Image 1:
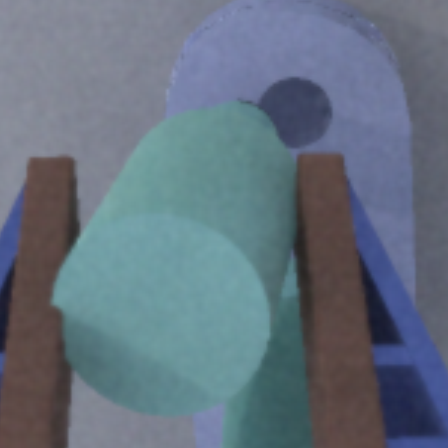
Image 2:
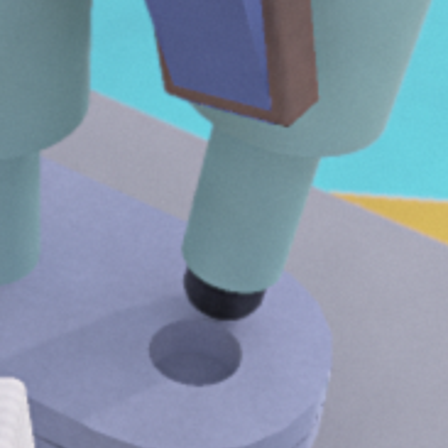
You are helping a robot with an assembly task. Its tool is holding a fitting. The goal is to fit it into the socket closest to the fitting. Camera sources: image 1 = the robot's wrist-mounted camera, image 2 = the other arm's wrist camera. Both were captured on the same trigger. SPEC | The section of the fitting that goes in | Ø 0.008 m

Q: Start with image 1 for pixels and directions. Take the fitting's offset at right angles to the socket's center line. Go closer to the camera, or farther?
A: Closer.
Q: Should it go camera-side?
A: Yes.
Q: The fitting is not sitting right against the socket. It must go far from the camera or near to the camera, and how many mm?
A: Near to the camera, by 1.6 mm.
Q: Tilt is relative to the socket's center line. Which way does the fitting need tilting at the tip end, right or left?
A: Left
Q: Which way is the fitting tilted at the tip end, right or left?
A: Right
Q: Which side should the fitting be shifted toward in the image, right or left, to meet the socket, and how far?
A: Right, 6.2 mm
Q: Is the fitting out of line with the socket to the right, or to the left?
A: left
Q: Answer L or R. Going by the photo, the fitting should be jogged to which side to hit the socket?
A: R
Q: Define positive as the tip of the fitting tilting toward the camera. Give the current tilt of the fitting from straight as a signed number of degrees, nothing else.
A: -5
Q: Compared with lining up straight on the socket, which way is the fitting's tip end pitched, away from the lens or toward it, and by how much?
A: Away from the lens, 5°
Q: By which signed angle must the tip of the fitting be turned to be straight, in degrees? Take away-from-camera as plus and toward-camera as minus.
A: -5°
